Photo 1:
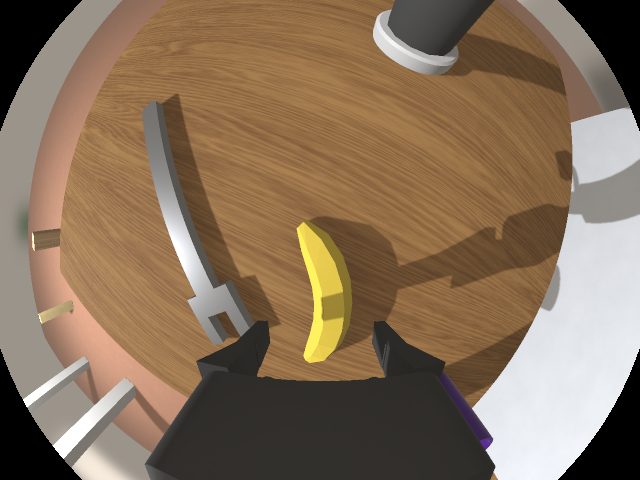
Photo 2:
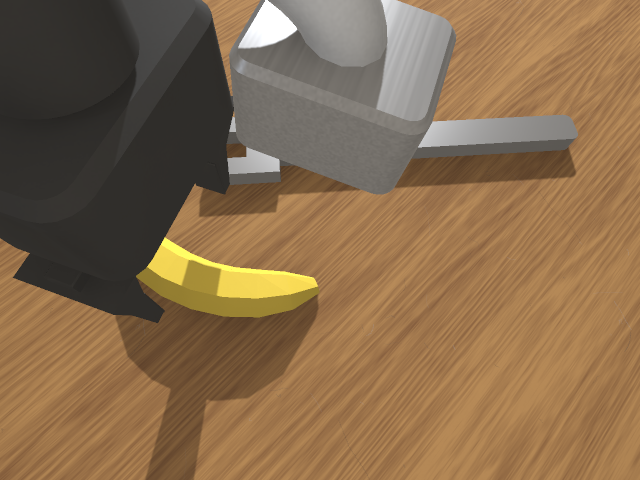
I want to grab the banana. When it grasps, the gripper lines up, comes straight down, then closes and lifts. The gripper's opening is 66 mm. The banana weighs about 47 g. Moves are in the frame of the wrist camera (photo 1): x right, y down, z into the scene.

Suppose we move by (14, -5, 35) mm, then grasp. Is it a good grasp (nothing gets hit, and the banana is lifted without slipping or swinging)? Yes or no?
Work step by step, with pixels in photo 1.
Open fingertips: (296, 308) and (379, 307)
Their height above the table: 7 mm
Way in: clear.
The fingers overlap it by 17 mm from their tips.
Width at the pads: 28 mm
Once gripped, the pads press on it about 5° from head-on.
Weight: about 47 g
Center of mass: (326, 303), 6 mm horizontally from the middle of where it's gripped
The pads can hold that.
Answer: Yes
